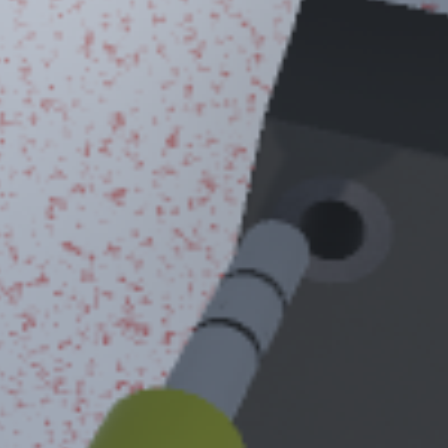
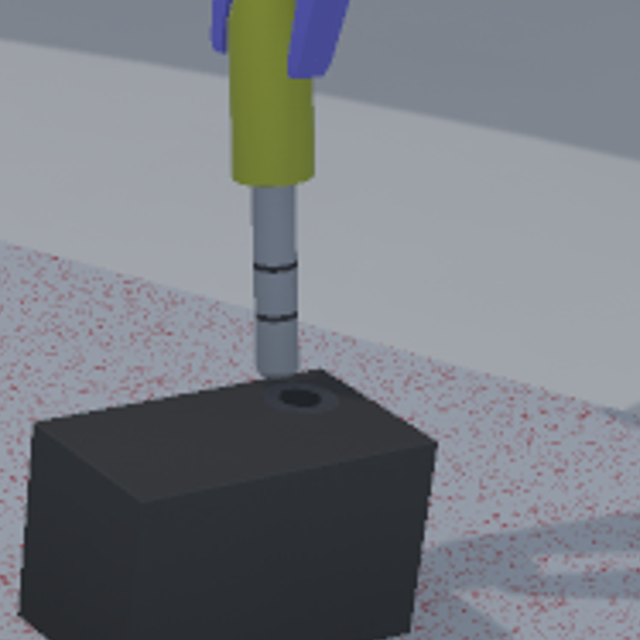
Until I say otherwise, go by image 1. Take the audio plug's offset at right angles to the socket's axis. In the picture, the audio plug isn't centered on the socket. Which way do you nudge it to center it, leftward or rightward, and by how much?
Rightward, 4.4 mm
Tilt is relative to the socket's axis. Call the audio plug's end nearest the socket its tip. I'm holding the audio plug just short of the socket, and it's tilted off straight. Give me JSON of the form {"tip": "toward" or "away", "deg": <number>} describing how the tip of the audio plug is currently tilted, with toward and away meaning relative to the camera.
{"tip": "toward", "deg": 3.9}
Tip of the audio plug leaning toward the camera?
Yes
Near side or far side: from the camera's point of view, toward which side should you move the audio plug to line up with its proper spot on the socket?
Near side
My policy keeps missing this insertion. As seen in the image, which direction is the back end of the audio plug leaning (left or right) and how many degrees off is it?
Left, 7.4 degrees
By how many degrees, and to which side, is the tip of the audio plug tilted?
7.4° to the right
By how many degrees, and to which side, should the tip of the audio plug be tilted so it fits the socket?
7.4° to the left
